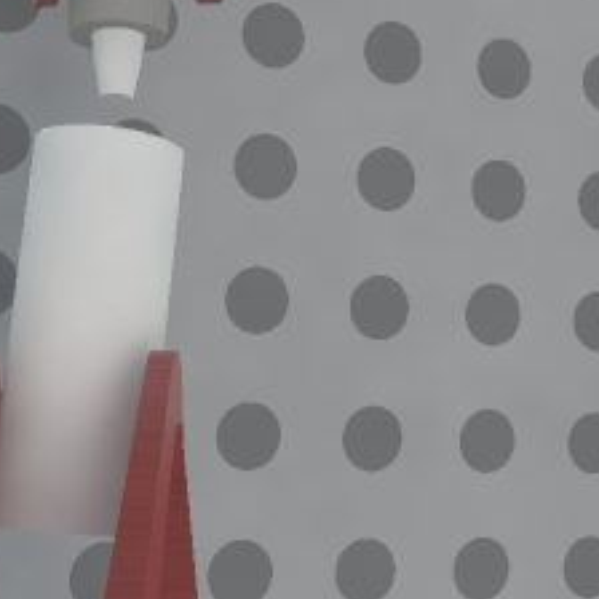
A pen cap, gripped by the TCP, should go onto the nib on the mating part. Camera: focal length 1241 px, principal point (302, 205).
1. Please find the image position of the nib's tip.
(116, 98)
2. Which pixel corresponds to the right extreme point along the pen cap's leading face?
(183, 153)
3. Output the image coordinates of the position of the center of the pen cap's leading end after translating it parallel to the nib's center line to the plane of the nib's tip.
(111, 94)
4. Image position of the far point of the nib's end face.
(116, 103)
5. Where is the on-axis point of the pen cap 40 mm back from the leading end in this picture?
(68, 502)
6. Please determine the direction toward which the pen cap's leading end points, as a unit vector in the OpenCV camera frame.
[0.08, -0.97, 0.21]
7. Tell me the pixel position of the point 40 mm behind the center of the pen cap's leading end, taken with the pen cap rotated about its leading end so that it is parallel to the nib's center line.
(99, 503)
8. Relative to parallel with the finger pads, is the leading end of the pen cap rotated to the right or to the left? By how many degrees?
right, 5.1°
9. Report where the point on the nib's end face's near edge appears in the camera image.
(116, 93)
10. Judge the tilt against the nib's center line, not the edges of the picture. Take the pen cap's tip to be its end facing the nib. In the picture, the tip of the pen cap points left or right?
right
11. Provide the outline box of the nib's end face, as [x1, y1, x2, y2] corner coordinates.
[99, 93, 133, 103]
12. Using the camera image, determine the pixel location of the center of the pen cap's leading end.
(110, 144)
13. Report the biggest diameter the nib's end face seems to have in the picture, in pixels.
33 px
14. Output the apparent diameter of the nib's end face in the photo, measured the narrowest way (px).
9 px
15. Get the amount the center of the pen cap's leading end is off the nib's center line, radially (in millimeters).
2 mm
